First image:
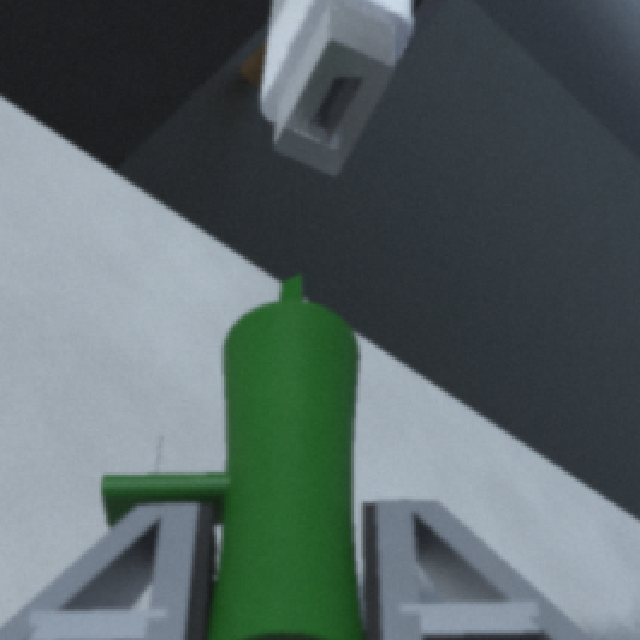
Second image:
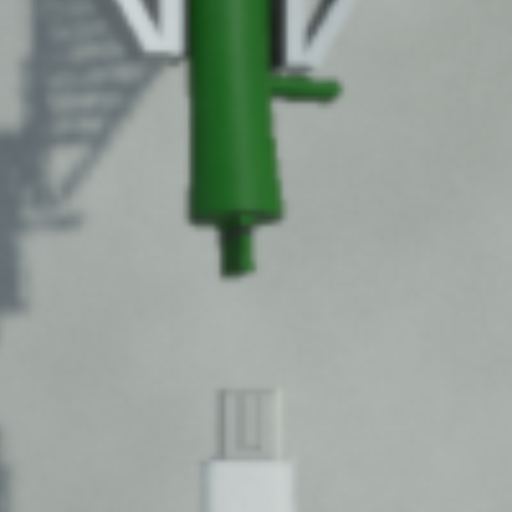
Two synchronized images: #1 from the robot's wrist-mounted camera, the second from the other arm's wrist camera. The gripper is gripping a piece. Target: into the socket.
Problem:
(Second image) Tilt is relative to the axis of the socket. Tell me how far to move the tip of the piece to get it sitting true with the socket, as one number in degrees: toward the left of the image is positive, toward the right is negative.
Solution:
3°
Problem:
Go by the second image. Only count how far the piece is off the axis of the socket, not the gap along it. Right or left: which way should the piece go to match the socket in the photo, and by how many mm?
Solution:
Right, 1.2 mm
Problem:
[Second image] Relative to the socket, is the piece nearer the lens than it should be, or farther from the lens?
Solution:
Farther
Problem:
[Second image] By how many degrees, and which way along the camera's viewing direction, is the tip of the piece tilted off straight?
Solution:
2° toward the camera
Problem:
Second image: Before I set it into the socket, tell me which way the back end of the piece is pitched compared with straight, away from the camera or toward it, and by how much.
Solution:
Away from the camera by 2°
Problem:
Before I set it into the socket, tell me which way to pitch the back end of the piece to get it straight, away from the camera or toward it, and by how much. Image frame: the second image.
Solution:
Toward the camera by 2°
